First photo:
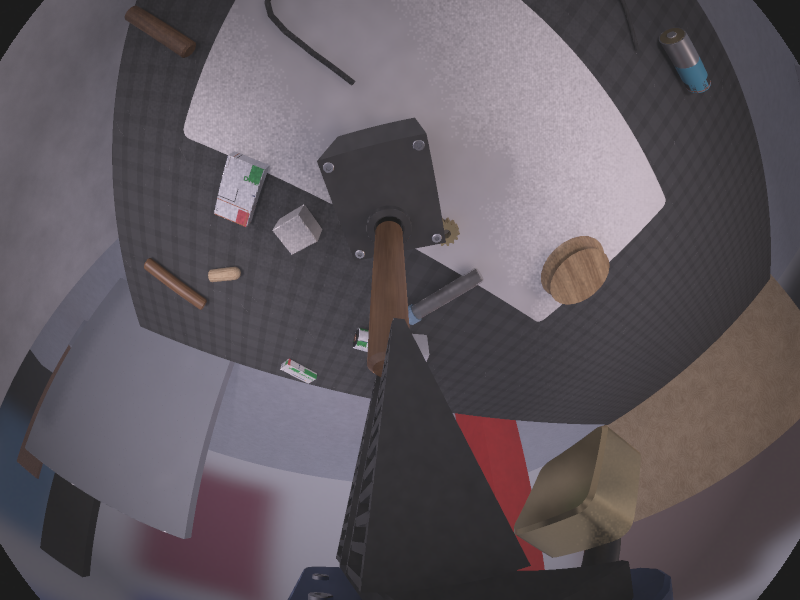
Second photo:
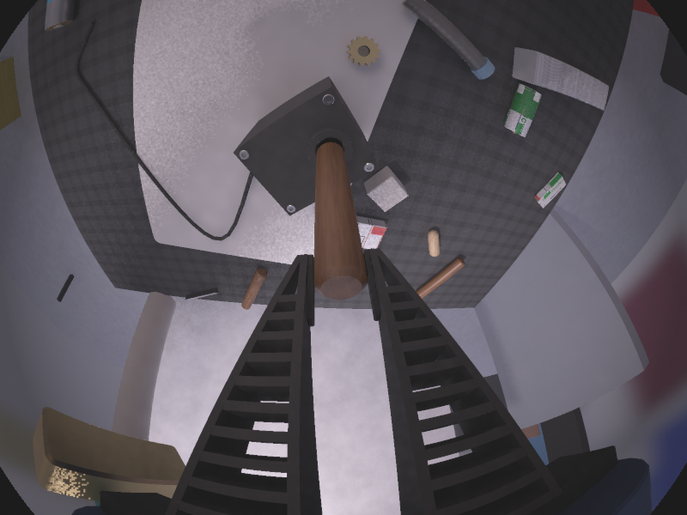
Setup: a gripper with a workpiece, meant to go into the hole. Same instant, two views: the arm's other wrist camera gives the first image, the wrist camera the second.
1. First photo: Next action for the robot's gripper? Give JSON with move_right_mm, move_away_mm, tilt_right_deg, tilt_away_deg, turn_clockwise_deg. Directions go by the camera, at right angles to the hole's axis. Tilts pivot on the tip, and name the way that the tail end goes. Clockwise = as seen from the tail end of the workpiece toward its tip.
{"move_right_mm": 0.2, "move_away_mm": 0.2, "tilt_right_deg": 0, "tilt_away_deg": 0, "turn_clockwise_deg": 0}

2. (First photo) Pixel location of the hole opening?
(389, 229)

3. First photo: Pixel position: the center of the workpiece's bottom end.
(388, 231)

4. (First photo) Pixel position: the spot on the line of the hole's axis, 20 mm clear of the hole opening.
(389, 246)

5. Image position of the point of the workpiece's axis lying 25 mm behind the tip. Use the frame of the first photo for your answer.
(388, 254)

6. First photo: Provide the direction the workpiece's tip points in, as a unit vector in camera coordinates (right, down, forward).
[-0.03, -0.68, 0.73]

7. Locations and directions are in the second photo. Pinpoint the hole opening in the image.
(330, 151)

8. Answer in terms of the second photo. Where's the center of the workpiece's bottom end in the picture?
(330, 153)

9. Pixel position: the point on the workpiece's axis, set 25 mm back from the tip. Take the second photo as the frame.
(331, 172)

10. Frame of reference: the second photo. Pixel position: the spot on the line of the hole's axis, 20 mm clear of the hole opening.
(331, 165)

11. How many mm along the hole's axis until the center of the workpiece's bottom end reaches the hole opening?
2.8 mm

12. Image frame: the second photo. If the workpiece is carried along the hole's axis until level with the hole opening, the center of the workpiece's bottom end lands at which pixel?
(330, 151)

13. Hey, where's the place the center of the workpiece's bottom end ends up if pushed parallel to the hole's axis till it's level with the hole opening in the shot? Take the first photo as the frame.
(388, 229)
